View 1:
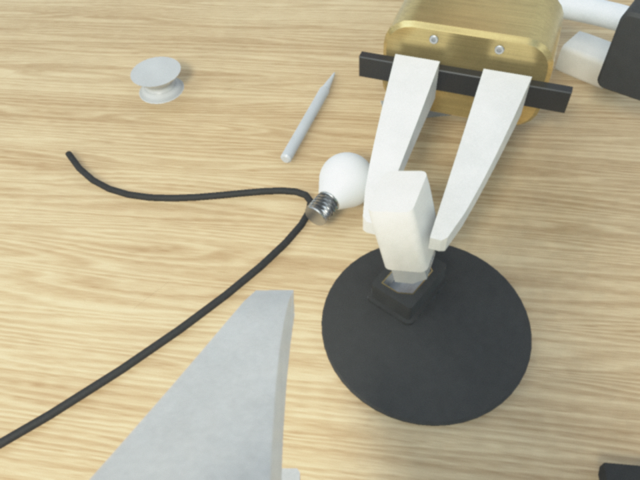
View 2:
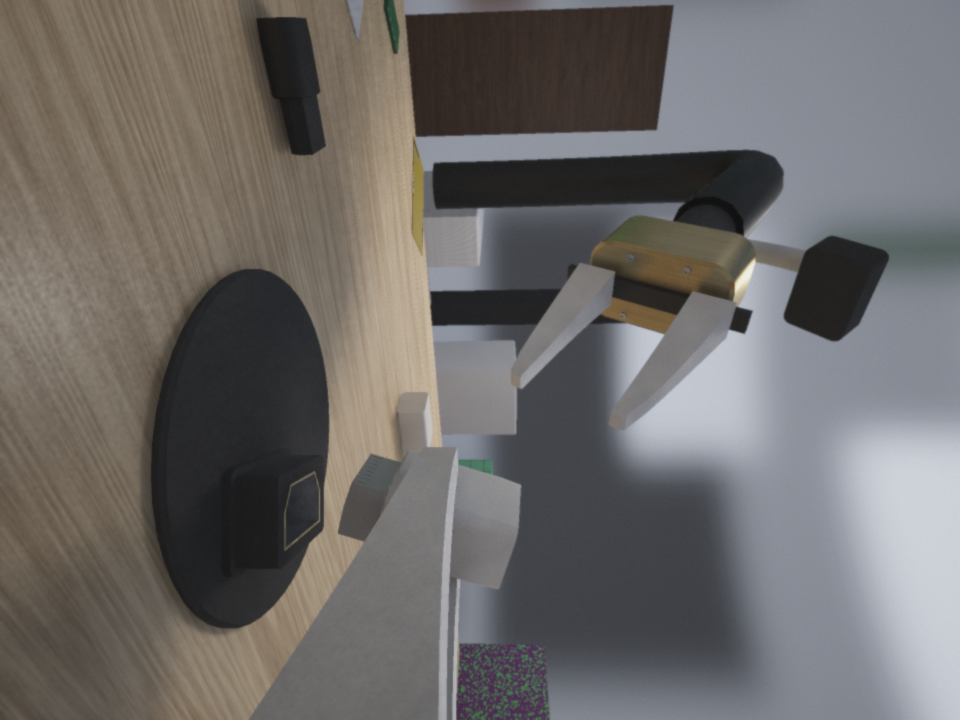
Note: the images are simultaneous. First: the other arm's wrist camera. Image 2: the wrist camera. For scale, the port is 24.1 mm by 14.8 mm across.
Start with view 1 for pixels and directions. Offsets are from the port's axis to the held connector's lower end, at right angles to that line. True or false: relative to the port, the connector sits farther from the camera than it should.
False

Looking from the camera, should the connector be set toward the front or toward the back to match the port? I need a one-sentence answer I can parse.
It should be set toward the back.

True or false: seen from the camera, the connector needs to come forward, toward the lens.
False

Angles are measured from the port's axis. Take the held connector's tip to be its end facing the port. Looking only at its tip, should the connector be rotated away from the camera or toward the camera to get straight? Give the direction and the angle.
Away from the camera, 7°

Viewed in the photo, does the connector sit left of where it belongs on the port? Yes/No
No

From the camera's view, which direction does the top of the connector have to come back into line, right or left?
Right

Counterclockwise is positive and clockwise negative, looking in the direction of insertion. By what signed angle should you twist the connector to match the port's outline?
-19°

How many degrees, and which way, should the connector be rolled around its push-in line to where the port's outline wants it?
19° clockwise.
